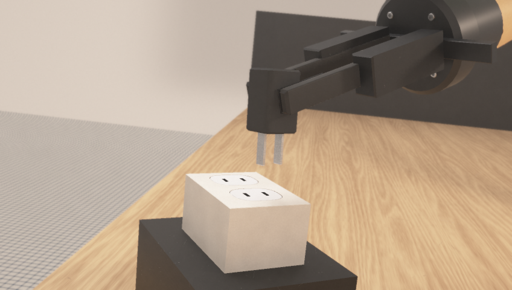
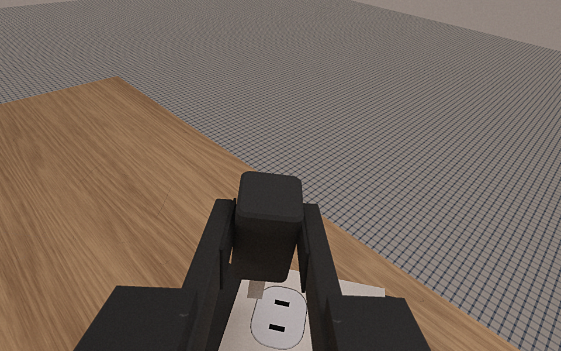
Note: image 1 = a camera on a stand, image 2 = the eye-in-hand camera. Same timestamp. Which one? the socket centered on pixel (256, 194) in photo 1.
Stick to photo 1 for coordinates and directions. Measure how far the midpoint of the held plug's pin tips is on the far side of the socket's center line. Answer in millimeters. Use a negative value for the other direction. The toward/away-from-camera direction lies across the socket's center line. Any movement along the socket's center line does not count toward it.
-10.5

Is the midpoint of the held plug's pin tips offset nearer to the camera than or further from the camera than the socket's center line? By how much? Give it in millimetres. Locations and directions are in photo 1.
Nearer, 10.5 mm

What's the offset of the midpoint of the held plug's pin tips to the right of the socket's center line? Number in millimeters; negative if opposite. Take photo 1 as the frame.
6.0

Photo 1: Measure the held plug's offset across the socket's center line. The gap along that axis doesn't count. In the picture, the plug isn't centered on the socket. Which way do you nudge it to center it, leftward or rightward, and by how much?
Leftward, 6.0 mm

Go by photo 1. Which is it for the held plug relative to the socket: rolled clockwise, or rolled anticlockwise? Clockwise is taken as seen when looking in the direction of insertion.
Anticlockwise

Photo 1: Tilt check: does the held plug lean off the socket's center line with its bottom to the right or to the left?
Right

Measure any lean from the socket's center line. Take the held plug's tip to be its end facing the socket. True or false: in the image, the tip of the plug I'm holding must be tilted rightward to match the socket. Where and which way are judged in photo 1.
False

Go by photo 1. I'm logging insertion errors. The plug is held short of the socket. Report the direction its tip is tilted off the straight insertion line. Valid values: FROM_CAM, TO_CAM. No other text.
TO_CAM

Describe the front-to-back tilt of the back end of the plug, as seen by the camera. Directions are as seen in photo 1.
Leaning away from the camera
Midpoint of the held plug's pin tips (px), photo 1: (269, 164)
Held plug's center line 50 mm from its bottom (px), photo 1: (274, 77)
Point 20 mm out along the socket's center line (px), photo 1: (259, 162)
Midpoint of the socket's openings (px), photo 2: (279, 315)
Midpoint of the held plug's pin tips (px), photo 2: (255, 284)
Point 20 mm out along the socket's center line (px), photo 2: (282, 291)
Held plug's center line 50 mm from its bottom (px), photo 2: (269, 202)
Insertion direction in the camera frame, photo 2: [-0.06, 0.78, 0.62]
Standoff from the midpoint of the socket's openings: 21.5 mm
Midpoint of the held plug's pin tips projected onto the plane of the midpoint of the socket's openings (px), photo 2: (254, 310)
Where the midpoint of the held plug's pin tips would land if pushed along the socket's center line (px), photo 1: (265, 200)

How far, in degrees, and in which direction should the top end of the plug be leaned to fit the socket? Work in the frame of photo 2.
4.6° to the left

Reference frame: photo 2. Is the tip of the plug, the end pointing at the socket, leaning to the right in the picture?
No
